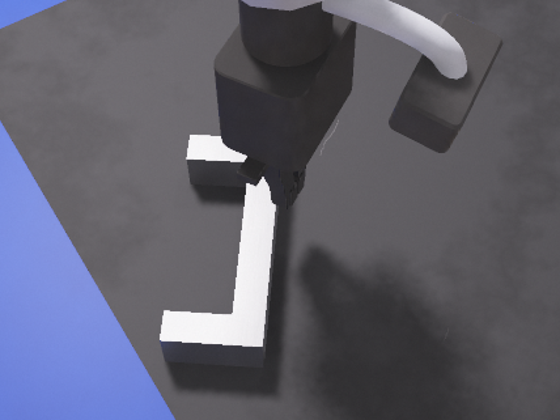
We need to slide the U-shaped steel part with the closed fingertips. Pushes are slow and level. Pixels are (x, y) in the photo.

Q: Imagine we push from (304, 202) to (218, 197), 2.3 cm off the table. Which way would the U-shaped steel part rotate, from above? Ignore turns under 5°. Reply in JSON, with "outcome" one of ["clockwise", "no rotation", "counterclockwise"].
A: {"outcome": "counterclockwise"}
